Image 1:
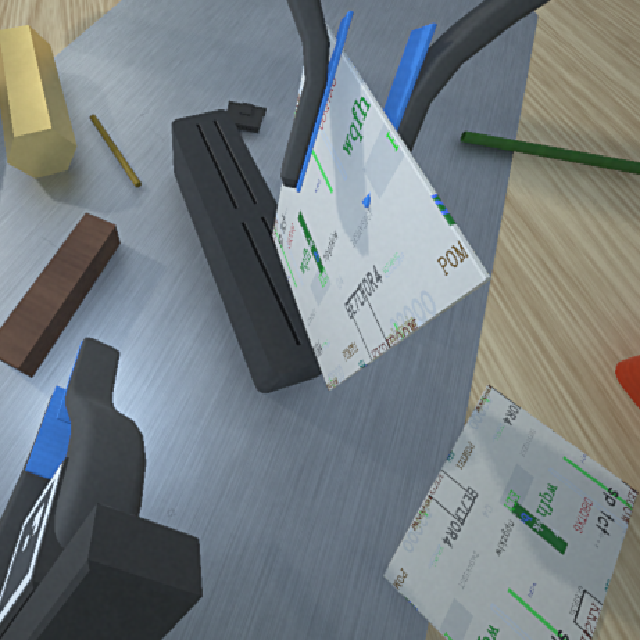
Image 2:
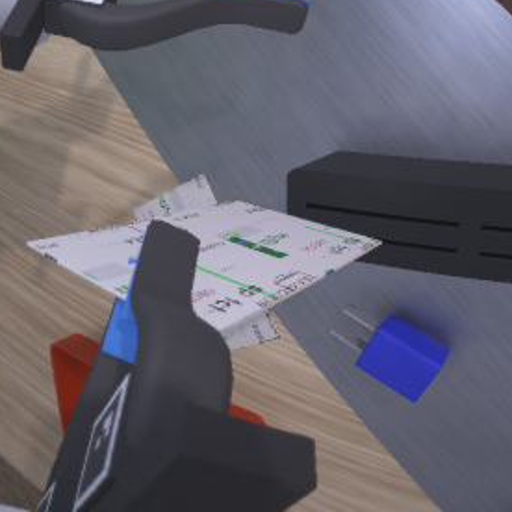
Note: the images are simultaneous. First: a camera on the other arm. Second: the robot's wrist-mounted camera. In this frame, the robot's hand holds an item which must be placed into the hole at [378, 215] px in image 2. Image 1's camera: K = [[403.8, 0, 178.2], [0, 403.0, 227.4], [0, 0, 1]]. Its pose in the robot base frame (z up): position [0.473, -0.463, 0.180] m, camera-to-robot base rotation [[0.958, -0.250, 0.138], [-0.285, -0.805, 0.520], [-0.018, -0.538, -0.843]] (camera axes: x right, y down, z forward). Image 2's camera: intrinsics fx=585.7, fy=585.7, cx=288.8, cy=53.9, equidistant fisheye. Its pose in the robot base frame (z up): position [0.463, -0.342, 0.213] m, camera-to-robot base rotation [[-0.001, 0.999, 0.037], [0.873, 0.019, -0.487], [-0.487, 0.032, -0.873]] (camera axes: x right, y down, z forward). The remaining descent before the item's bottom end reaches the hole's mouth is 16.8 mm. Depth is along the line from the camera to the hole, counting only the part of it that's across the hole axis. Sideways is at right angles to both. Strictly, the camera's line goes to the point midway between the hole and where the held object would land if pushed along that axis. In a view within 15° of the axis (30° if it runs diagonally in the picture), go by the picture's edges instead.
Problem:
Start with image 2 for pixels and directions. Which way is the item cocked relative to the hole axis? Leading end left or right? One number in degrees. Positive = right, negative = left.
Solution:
+1
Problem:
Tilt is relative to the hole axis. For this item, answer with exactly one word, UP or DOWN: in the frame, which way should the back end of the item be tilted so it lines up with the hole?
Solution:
DOWN
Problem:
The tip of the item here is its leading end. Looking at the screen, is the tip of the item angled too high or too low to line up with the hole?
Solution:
Too low
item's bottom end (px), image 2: (304, 220)
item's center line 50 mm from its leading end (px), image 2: (208, 254)
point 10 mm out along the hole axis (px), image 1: (273, 266)
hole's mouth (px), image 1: (268, 277)
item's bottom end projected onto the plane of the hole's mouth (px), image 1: (288, 322)
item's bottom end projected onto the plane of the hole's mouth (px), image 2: (327, 207)
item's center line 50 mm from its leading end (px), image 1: (330, 232)
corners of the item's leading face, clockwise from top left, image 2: (239, 200), (378, 239), (377, 242), (239, 202)
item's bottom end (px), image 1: (298, 305)
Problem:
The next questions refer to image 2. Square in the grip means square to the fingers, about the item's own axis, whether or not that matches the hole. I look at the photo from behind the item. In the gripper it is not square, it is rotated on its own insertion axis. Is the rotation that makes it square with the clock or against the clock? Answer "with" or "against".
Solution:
with
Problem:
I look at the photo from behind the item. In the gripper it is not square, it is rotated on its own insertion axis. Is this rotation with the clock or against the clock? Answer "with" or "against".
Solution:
against
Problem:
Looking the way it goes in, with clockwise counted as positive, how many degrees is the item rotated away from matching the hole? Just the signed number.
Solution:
+6
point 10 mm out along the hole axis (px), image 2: (367, 224)
